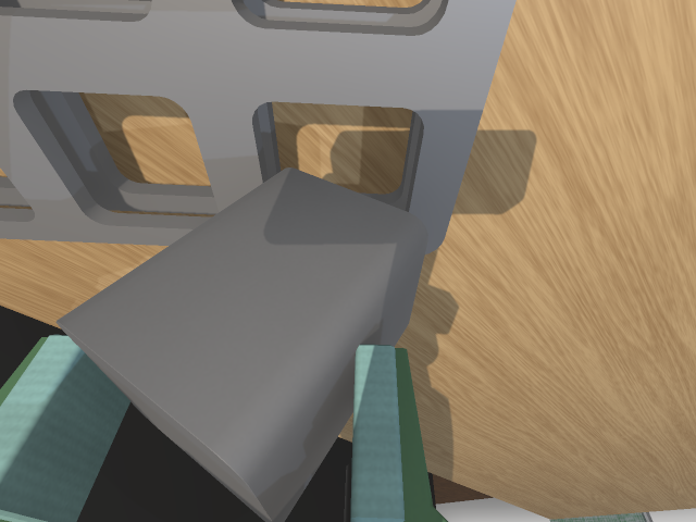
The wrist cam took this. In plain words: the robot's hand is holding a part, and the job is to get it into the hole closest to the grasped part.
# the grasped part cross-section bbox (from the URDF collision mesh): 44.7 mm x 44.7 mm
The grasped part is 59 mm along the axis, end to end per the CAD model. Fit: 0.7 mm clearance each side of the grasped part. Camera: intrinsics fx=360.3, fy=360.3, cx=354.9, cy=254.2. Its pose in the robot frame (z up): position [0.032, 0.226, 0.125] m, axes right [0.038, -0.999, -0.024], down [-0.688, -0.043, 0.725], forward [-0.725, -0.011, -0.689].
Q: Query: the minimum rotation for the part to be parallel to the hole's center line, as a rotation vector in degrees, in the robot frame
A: [31, -2, 0]

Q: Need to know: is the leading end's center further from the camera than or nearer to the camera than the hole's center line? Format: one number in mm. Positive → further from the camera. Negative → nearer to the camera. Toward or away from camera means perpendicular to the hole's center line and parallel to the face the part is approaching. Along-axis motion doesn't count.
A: 11.4

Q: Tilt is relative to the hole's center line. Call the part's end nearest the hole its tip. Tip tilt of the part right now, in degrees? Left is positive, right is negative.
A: -30.9°

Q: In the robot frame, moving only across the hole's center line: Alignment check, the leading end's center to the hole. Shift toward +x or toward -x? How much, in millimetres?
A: +x, 11.6 mm

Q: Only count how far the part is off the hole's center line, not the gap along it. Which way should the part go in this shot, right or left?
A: It should go left.

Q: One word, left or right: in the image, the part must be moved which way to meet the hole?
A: left

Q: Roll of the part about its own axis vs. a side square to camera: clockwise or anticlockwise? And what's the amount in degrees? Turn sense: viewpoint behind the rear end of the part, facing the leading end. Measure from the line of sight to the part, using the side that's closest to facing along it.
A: Anticlockwise, 28.7 degrees

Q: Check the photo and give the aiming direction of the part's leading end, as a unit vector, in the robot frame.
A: [-0.03, -0.51, -0.86]

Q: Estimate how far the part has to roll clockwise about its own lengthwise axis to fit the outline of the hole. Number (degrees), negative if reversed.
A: 1.1
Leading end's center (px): [347, 253]
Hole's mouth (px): [338, 180]
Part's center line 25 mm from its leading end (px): [291, 312]
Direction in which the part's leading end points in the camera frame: [0.53, -0.58, 0.62]
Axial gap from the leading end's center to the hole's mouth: 19.6 mm
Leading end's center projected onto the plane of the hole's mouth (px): [349, 210]
